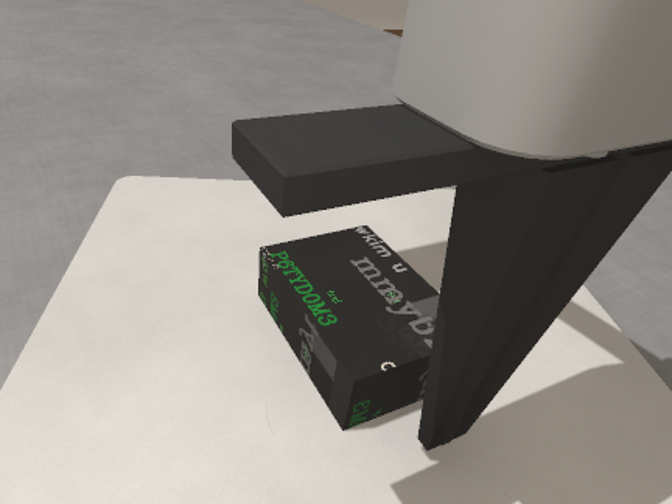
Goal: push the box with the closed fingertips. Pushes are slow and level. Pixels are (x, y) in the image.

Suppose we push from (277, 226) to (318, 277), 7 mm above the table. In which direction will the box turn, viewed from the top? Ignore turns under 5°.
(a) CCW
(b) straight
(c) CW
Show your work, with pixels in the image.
In the image, it goes mostly down.
The center of mass is at (356, 312). Projected to the push's height, it's at (354, 322).
The push's line passes through the center of mass.
Pushing down, through the center of mass, slides it with almost no turn.
Answer: b
